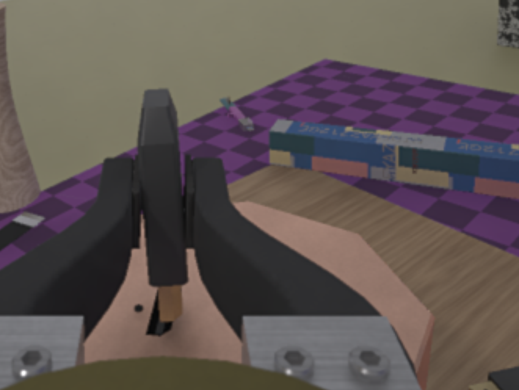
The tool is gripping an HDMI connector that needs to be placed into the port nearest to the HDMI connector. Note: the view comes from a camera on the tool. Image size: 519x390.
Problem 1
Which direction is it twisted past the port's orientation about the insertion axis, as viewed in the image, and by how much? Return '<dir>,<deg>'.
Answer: counterclockwise,9.3
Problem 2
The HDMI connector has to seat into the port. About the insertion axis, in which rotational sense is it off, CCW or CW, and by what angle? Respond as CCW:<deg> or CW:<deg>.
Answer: CCW:9.3
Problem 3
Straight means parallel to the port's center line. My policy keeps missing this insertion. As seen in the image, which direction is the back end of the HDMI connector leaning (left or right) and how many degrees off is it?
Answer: Left, 4.2 degrees
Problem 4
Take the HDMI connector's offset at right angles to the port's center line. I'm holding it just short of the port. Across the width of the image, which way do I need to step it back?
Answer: To the left.
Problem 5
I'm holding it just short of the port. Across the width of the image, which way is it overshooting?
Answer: To the right.
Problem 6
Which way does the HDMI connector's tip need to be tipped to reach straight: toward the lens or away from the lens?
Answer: Away from the lens, by 5.3°.
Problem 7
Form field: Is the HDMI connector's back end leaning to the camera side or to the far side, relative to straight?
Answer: The back end leans 5.3° to the far side.
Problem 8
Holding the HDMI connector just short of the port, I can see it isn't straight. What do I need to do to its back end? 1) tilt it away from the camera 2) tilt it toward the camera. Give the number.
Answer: 2
